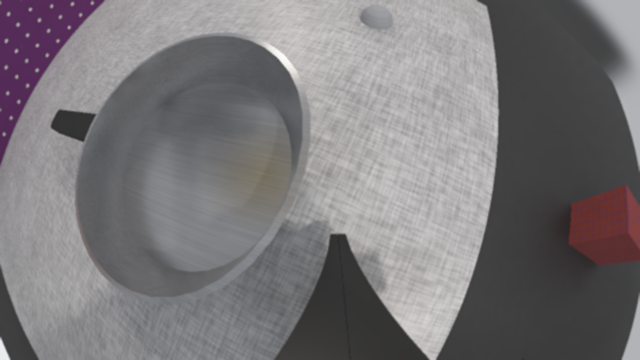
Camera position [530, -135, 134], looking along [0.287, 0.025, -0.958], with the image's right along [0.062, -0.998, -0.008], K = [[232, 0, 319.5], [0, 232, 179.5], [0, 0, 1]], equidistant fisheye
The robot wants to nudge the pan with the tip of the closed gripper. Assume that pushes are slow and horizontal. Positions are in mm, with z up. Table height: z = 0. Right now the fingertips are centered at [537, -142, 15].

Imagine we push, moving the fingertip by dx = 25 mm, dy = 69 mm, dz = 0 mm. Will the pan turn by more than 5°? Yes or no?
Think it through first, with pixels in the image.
The push goes from [337, 236] to [218, 181].
In the image, it goes mostly left.
The center of mass is at [174, 157].
The push's line passes through the center of mass.
Pushing left, through the center of mass, slides it with almost no turn.
Answer: No
